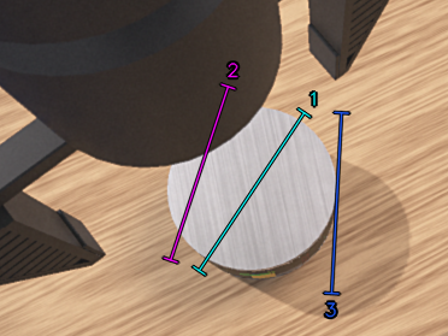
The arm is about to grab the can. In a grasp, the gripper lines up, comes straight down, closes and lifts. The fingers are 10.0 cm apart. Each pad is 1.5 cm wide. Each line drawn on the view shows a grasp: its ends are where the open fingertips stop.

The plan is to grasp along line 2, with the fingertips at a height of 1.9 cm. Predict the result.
It slips out as the fingers close.
